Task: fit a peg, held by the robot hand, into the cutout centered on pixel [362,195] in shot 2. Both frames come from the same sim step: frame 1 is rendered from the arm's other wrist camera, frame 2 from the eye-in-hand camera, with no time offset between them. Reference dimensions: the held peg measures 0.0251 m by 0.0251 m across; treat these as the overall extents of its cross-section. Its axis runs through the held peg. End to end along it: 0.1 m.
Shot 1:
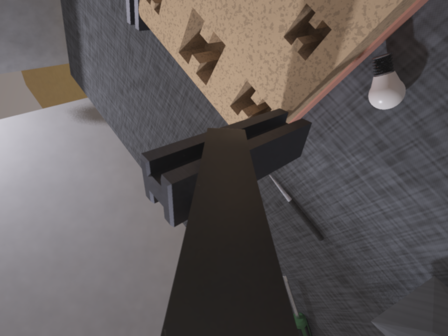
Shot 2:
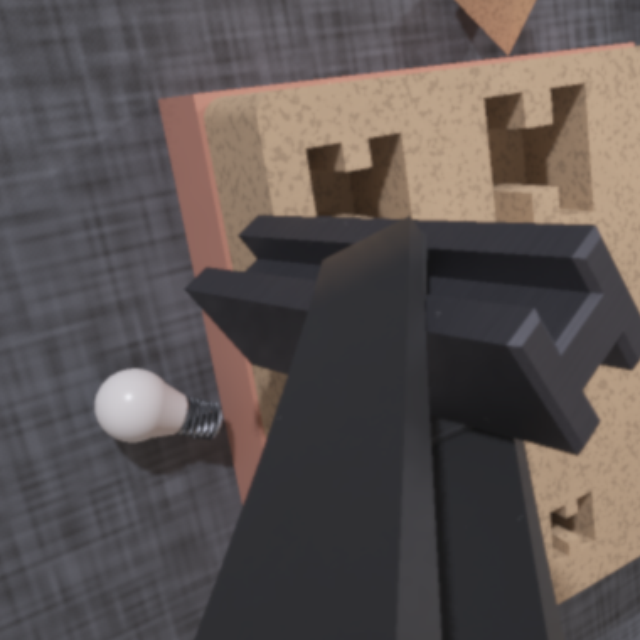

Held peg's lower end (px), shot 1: (291, 131)
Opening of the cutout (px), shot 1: (249, 107)
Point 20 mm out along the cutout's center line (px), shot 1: (232, 115)
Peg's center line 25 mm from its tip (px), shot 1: (267, 142)
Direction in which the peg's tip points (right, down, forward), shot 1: [0.75, -0.34, 0.56]
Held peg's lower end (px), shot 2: (252, 290)
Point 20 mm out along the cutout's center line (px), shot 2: (405, 199)
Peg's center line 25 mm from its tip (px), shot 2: (311, 299)
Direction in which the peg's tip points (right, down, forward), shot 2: [-0.68, -0.11, 0.72]
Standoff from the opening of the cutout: 3.2 mm
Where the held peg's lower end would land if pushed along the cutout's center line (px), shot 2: (247, 288)
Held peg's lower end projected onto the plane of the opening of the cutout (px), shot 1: (293, 130)
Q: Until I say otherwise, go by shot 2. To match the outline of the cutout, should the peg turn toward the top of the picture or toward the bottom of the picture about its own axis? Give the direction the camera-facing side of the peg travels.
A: Up
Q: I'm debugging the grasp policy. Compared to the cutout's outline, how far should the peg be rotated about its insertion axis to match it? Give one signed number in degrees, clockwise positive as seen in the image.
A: 29.6°
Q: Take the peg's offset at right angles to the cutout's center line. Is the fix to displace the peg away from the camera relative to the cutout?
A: Yes
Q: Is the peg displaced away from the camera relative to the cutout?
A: No
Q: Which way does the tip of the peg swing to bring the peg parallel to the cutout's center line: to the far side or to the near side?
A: Far side
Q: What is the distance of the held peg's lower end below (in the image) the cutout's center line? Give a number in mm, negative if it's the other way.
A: 28.1
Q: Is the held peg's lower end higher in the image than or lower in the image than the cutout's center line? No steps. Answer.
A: Lower
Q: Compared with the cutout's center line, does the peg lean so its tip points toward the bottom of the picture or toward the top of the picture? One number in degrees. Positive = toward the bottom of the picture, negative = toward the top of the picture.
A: 4.1
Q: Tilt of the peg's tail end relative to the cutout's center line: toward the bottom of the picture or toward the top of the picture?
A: Up
